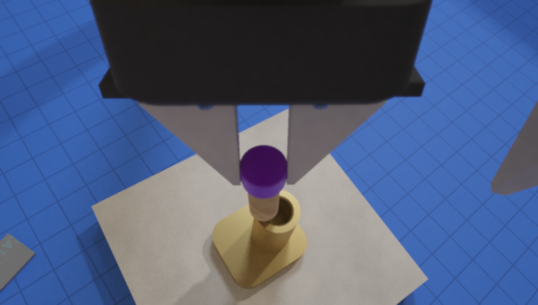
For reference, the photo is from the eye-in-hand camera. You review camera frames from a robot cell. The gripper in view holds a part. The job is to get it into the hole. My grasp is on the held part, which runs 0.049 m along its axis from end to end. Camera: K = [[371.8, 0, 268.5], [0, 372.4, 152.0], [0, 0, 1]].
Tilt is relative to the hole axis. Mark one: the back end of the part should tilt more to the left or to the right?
right
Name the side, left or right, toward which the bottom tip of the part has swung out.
right
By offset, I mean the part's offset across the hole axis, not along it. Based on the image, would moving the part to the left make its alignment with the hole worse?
Yes
